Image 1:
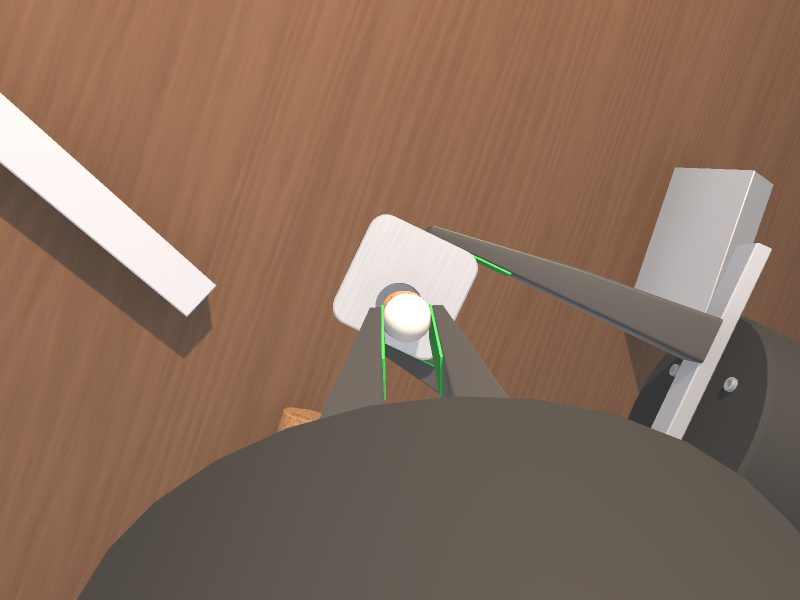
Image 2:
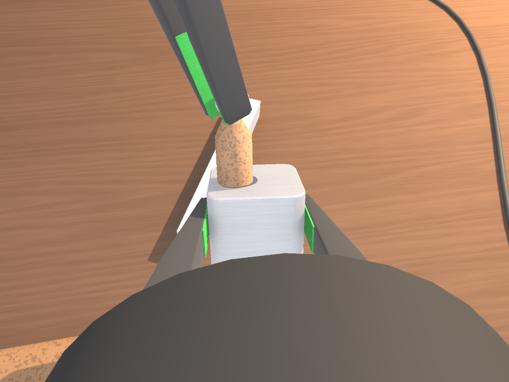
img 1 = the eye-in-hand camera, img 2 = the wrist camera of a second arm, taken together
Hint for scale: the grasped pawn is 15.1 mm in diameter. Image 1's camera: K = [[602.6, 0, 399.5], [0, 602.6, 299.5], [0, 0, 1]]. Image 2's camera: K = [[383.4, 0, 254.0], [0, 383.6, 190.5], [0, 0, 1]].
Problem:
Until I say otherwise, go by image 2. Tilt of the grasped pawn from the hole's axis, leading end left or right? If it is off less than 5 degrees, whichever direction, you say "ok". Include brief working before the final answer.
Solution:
Leading end at [235, 181]
20 mm back along its center line: [233, 135]
If it were straight, that would be at [233, 135]
The difference has a component of 0.0 px right
At about 2.46 px/mm, that's 0.0 / 2.46 = 0.0 mm
Its tail end leans asin(0.0 / 20) = 0° that way
Answer: ok

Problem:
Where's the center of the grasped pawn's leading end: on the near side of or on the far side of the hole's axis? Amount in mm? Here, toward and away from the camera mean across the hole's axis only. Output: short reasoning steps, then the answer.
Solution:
Leading end at [235, 181], hole at [239, 180]
Gap along the axis ≈ 0.2 mm
Pushed straight in, it lands at [235, 182]
Its miss has a component of 1.6 px to the near side
Scale that way ≈ 0.84 px/mm
Offset = 1.6 / 0.84 = 1.9 mm
Answer: near side, 1.9 mm

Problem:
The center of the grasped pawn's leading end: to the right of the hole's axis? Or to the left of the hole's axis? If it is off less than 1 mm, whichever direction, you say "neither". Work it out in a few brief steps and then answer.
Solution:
Leading end at [235, 181], hole at [239, 180]
Gap along the axis ≈ 0.2 mm
Pushed straight in, it lands at [235, 182]
Its miss has a component of 3.8 px left
Scale that way ≈ 2.33 px/mm
Offset = 3.8 / 2.33 = 1.6 mm
Answer: left
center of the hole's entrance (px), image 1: [399, 306]
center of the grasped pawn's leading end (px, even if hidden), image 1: [402, 313]
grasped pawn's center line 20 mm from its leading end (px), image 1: [404, 315]
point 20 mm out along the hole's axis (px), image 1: [401, 308]
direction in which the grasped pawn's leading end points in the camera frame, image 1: [-0.03, -0.01, 1.00]
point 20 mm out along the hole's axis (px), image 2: [237, 134]
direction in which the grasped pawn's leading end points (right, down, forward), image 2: [0.02, 0.92, 0.39]
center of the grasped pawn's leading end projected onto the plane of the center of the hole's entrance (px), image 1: [402, 313]
